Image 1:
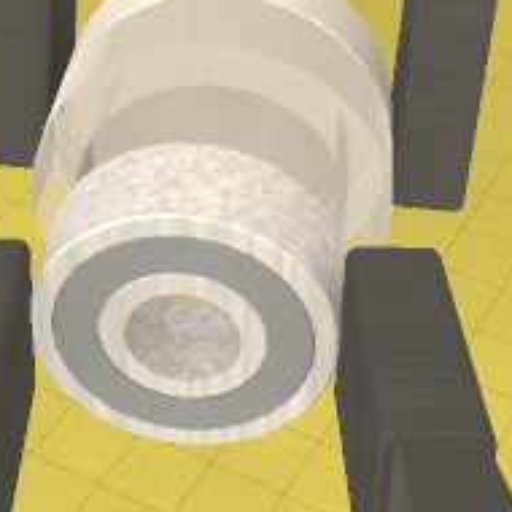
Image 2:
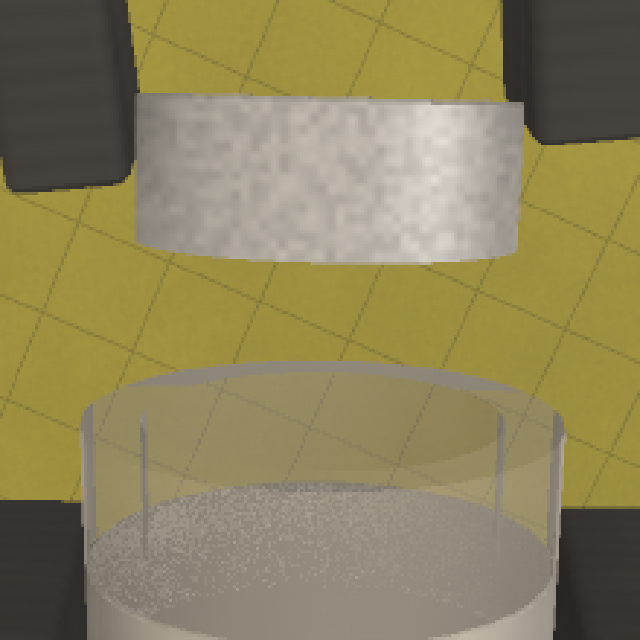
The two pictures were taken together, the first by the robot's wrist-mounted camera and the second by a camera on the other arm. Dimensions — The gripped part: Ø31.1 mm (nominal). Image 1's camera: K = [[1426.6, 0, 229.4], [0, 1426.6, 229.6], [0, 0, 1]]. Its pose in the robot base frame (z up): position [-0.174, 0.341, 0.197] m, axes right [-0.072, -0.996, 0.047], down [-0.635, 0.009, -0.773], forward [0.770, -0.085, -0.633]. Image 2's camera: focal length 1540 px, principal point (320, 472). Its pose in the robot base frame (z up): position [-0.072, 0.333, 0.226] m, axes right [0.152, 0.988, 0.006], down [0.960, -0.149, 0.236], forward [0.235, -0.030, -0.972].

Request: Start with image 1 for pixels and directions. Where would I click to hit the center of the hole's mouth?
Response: (210, 205)

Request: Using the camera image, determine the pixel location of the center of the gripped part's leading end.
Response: (196, 263)

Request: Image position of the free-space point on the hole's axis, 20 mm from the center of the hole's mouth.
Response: (191, 311)

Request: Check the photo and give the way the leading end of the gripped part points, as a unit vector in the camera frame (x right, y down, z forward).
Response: [0.10, -0.63, 0.77]

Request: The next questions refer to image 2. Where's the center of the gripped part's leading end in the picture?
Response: (325, 243)

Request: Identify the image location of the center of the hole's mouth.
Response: (322, 416)

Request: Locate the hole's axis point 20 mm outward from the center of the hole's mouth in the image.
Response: (325, 184)

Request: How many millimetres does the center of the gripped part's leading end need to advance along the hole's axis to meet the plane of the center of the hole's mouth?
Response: 15.6 mm

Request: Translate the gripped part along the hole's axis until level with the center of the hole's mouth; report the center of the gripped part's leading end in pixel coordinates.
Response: (323, 426)

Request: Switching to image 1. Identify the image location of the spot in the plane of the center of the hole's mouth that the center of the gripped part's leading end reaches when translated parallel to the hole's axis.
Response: (211, 182)

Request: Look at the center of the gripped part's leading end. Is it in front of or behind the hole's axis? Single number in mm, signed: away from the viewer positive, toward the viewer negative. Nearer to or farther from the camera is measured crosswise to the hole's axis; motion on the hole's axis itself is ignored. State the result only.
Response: -3.0

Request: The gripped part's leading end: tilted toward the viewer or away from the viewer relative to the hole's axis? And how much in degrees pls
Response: toward, 4 degrees

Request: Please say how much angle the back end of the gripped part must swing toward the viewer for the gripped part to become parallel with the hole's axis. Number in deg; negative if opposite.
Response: 4

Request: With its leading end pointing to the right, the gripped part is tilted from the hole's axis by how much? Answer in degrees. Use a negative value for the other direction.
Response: 0

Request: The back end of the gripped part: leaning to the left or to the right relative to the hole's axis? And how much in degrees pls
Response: 0 degrees
